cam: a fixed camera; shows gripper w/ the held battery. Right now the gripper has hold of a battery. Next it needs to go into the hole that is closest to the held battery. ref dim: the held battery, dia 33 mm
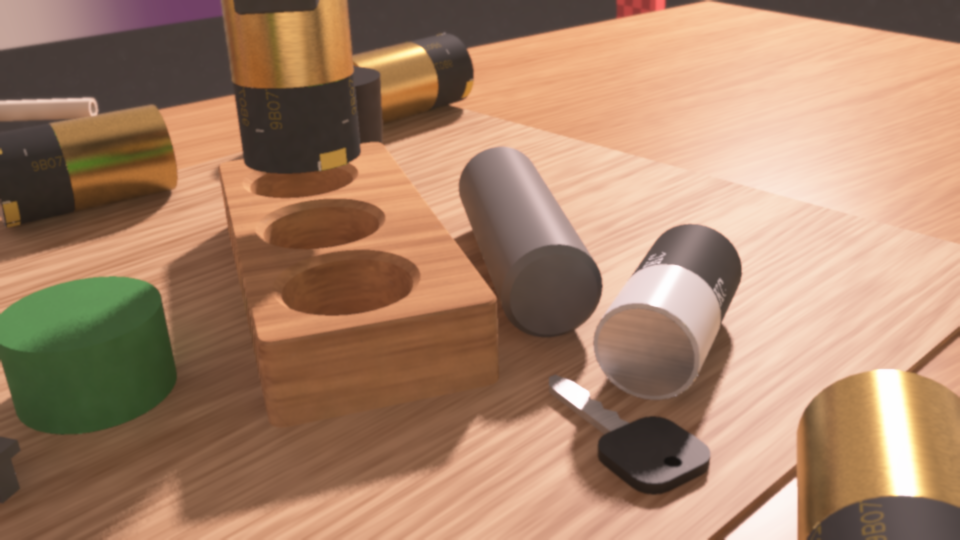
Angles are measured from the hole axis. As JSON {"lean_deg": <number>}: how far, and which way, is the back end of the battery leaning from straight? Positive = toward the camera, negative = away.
{"lean_deg": -3}

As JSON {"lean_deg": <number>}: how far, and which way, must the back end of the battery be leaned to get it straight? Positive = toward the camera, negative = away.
{"lean_deg": 3}

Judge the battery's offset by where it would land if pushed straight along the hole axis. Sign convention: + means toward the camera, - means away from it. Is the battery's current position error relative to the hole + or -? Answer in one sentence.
The error is -.

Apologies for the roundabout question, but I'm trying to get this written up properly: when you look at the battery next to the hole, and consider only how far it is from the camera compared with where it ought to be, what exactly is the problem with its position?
It's too far from the camera

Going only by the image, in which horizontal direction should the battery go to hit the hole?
Rightward

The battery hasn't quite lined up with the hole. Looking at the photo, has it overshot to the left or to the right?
It has overshot to the left.

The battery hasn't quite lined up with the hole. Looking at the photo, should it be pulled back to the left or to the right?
It should be pulled back to the right.
